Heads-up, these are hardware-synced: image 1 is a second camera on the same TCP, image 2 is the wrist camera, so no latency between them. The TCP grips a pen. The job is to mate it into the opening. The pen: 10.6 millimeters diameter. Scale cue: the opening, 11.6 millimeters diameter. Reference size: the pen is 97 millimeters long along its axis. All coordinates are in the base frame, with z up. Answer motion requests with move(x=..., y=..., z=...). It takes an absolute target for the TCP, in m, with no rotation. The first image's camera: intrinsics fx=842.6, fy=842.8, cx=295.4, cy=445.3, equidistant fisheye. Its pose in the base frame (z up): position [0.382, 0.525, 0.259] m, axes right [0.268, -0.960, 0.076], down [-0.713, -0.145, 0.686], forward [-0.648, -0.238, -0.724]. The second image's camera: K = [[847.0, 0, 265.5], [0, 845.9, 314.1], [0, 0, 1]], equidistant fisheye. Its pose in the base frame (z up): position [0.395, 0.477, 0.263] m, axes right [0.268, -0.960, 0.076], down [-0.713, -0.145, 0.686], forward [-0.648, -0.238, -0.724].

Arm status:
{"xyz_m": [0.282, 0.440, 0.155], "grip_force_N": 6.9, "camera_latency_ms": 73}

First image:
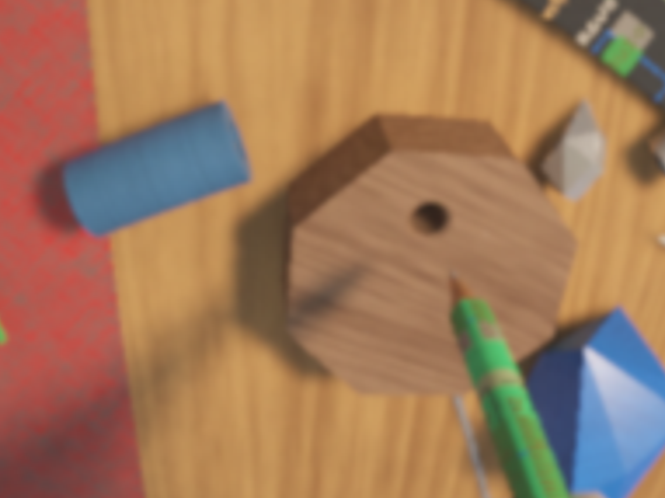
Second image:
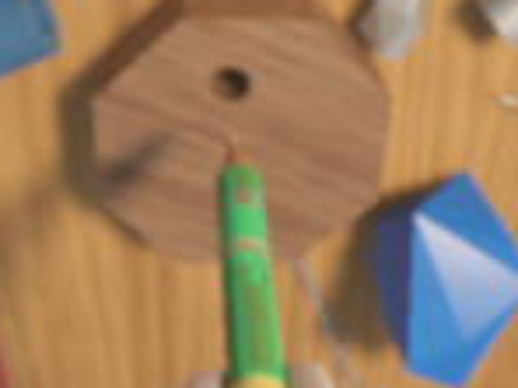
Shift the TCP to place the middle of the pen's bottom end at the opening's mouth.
move(x=0.282, y=0.440, z=0.126)
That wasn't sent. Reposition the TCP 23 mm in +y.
move(x=0.282, y=0.463, z=0.155)
